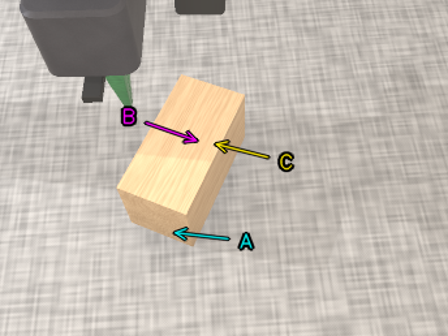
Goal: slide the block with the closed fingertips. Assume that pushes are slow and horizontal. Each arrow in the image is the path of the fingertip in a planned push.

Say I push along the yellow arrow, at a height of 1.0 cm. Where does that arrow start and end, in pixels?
From (268, 157) to (216, 144)

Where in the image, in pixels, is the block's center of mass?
(187, 159)

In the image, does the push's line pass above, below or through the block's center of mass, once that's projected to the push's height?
Above it

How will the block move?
It slides, and turns counterclockwise by about 20° (seen from above).
